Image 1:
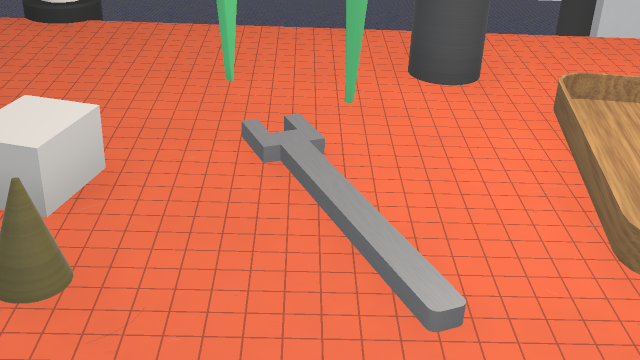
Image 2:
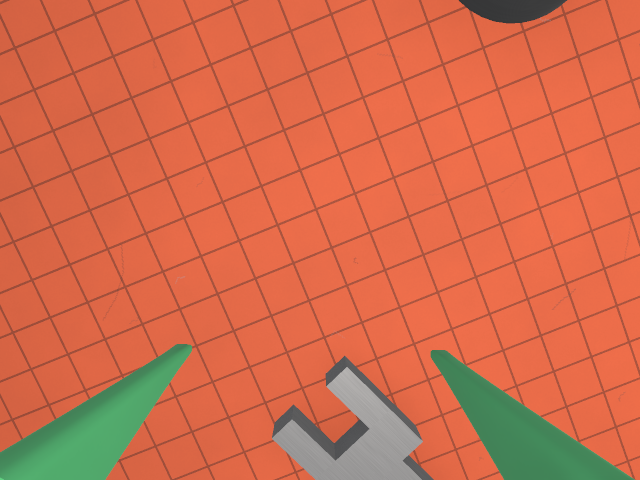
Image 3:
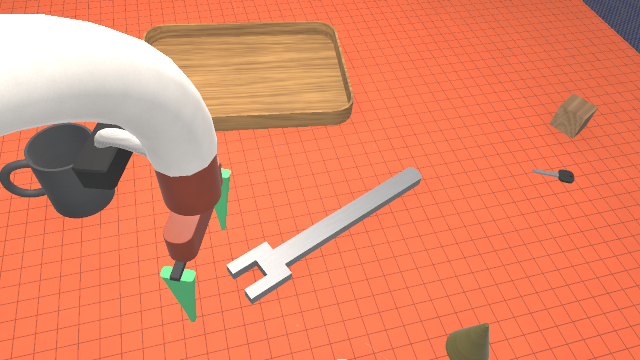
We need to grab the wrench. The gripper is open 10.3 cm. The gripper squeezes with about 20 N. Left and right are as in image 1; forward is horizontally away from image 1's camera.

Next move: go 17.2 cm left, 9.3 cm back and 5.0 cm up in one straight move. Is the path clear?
Yes.
